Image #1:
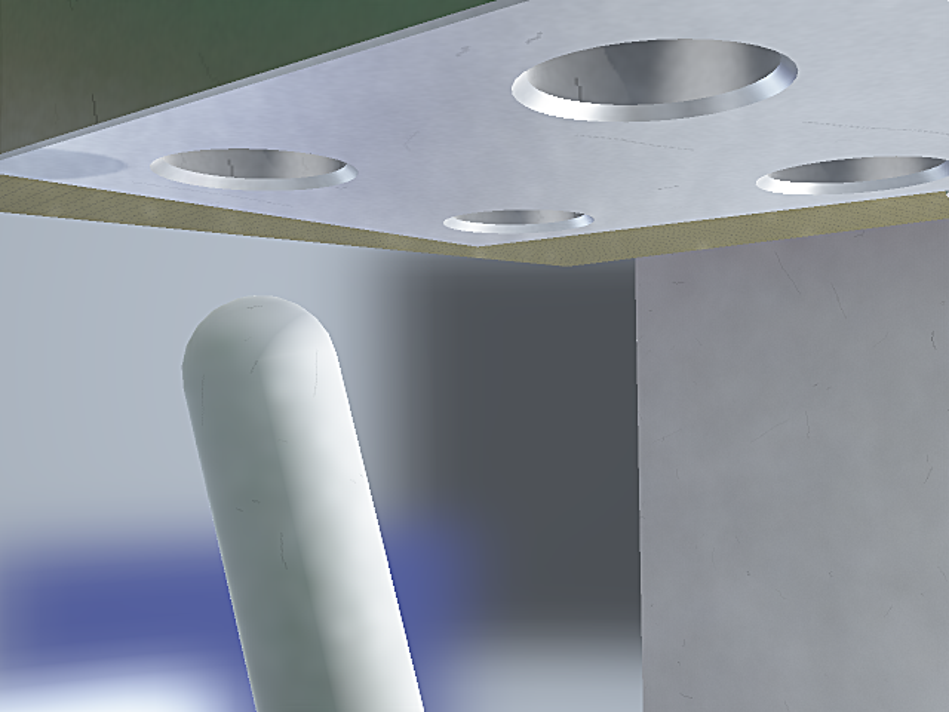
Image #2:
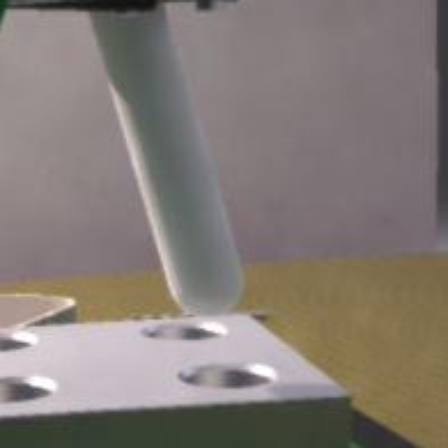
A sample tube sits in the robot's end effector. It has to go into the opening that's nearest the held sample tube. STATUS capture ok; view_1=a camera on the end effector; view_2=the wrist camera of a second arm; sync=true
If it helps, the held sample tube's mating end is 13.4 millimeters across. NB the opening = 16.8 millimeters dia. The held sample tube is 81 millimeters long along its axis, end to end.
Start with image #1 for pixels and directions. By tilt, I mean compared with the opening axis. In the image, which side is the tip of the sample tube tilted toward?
Left
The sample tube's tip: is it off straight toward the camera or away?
Away, by 8°.
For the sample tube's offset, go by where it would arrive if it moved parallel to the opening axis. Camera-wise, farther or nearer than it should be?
Nearer
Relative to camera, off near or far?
Near
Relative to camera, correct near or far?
Far
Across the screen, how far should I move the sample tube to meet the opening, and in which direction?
1.1 mm to the right
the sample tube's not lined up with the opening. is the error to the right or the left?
to the left
